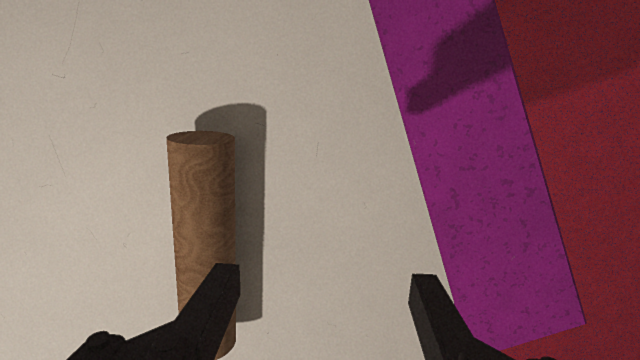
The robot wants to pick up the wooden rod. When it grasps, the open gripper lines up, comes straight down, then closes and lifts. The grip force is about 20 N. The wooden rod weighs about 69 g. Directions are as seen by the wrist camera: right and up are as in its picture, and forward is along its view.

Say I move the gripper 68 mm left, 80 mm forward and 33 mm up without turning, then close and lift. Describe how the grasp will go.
It's held firmly, and lifts cleanly.
